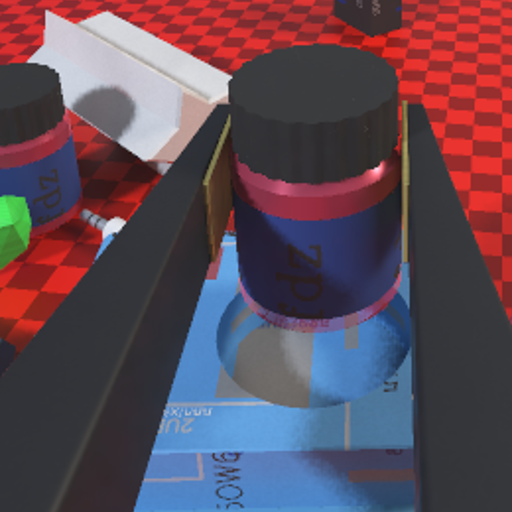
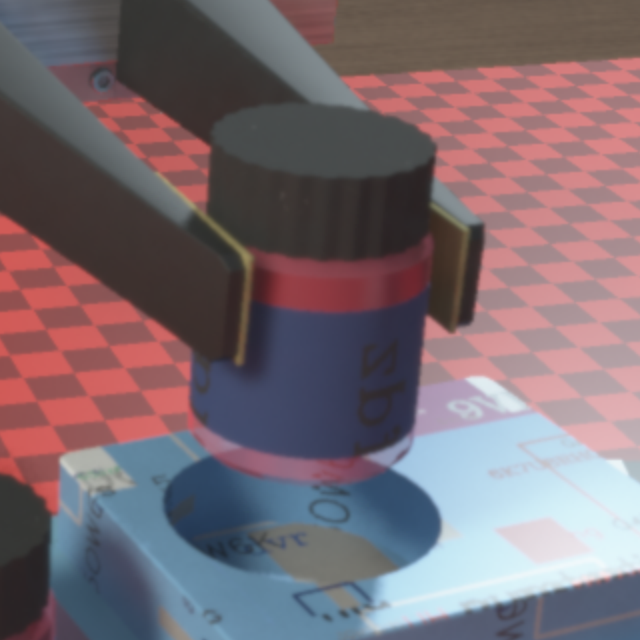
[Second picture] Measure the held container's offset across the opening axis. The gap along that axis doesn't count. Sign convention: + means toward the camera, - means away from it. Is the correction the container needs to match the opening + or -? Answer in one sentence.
The correction is -.

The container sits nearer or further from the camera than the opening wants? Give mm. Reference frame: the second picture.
Nearer, 1 mm.

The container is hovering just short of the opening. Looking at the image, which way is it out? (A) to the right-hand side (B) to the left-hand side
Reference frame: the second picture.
B

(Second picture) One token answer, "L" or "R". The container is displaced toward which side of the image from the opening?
L

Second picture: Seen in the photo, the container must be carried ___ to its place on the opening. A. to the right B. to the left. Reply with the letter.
A
